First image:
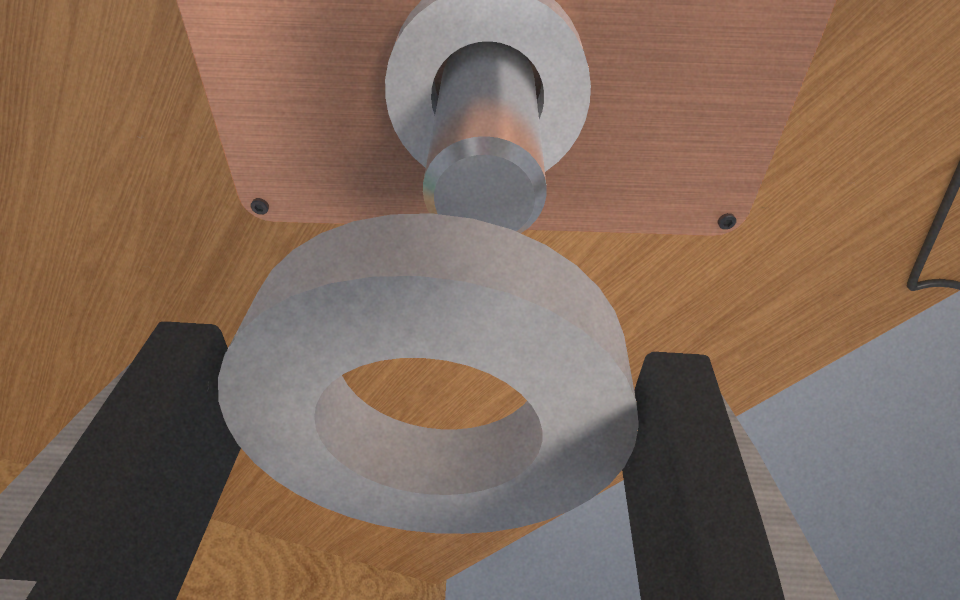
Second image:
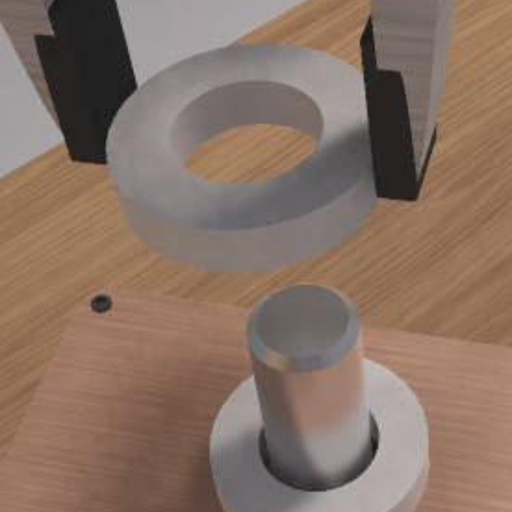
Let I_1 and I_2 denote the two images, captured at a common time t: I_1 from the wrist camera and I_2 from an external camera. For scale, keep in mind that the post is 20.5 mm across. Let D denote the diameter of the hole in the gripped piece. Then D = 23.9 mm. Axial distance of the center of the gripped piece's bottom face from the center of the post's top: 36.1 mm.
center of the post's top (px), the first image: [484, 200]
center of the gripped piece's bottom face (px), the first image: [438, 368]
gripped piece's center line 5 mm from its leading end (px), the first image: [433, 402]
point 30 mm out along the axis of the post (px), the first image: [480, 333]
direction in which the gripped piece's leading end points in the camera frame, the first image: [0.05, -0.67, 0.74]
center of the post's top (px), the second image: [302, 319]
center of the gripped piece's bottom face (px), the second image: [254, 173]
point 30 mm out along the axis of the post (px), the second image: [286, 204]
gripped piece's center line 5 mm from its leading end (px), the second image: [250, 150]
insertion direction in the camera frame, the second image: [0.01, 0.68, 0.73]
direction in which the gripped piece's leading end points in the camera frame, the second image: [0.04, 0.71, 0.71]
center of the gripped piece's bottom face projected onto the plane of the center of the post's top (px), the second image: [277, 315]
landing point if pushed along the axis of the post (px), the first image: [455, 198]
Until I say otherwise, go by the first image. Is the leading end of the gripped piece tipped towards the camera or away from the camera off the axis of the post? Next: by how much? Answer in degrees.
1° away
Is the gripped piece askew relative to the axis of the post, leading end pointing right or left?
right
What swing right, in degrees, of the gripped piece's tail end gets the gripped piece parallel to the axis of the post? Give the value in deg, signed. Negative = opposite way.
2
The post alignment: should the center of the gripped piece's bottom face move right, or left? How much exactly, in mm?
4.7 mm right
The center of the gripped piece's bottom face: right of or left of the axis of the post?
left
